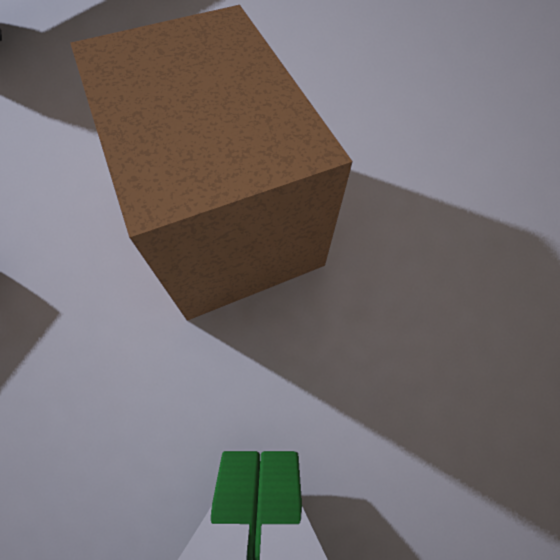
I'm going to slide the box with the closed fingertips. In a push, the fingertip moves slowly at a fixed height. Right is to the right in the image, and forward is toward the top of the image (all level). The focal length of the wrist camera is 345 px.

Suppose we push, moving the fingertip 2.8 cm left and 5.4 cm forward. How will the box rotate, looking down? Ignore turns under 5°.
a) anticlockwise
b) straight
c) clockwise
c
